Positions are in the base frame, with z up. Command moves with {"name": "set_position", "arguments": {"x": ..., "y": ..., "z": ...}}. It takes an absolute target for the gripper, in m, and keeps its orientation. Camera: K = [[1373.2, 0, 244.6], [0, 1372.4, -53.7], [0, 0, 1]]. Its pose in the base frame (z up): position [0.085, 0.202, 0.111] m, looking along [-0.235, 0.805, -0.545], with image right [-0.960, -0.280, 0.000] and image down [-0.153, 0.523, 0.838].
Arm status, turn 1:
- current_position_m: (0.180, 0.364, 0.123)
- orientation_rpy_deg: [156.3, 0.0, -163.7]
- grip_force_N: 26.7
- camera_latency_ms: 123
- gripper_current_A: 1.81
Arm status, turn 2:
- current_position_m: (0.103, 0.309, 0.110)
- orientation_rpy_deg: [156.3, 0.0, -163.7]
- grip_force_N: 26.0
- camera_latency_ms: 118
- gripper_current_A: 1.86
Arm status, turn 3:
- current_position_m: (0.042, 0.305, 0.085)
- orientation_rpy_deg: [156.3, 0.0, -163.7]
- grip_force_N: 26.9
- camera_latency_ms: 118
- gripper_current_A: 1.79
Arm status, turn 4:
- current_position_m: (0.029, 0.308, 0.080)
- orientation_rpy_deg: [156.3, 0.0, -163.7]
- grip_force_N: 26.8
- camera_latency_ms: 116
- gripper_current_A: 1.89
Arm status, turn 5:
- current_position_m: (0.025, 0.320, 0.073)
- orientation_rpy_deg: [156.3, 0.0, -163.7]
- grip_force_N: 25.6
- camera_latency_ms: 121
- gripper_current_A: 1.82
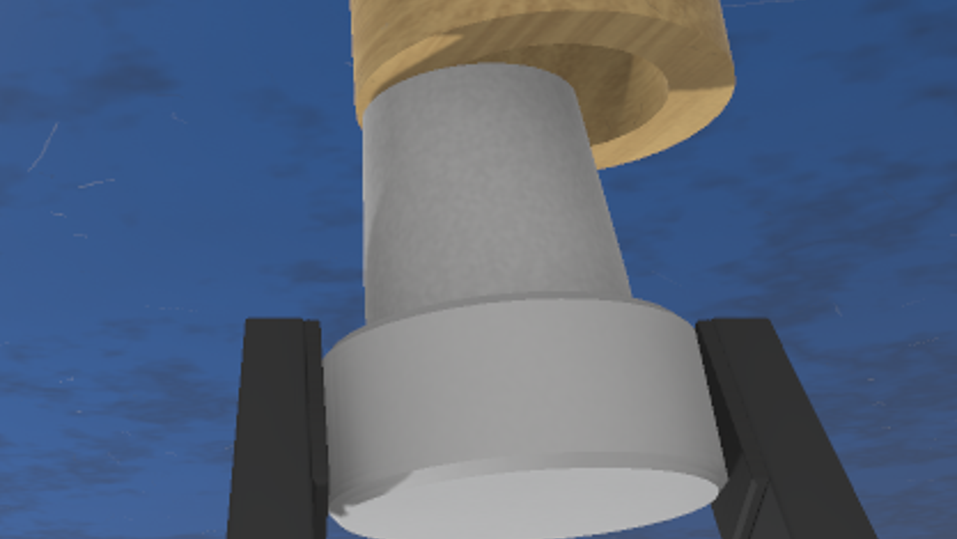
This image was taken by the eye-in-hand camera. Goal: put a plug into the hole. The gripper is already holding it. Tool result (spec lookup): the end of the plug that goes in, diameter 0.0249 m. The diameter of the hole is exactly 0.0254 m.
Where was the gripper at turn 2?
(0.103, 0.309, 0.110)
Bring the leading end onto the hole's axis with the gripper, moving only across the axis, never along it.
{"name": "set_position", "arguments": {"x": 0.018, "y": 0.317, "z": 0.073}}
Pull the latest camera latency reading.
121 ms
